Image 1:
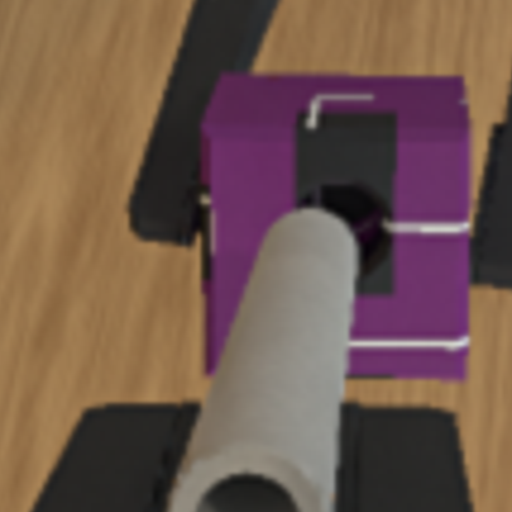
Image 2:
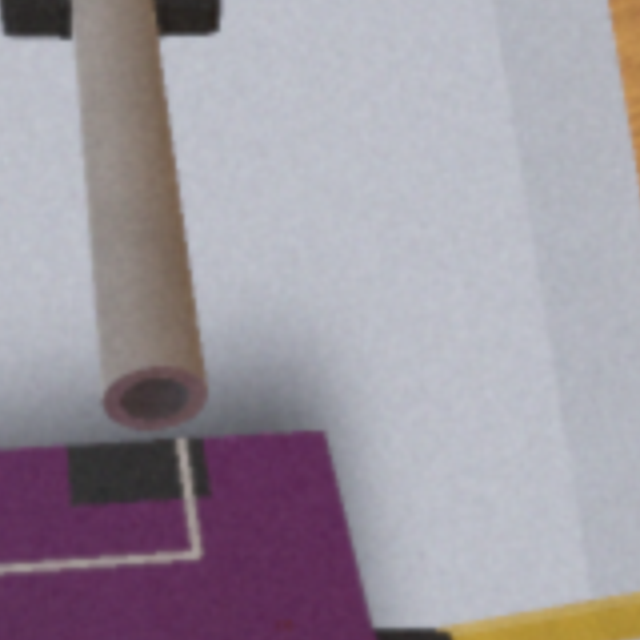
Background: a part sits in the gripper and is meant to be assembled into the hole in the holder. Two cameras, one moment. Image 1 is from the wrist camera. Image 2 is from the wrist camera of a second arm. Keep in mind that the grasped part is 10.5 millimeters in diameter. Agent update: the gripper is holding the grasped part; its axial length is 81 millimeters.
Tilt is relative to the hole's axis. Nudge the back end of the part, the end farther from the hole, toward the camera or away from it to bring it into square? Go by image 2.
Away from it

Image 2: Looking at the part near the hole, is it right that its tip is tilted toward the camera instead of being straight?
No

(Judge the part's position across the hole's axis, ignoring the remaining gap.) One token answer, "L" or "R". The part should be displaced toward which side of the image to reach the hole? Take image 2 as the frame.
L

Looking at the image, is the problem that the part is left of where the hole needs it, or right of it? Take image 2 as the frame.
It's right of it.

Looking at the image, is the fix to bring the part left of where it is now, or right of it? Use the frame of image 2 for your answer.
The fix is to bring it left.

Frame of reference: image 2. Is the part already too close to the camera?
Yes
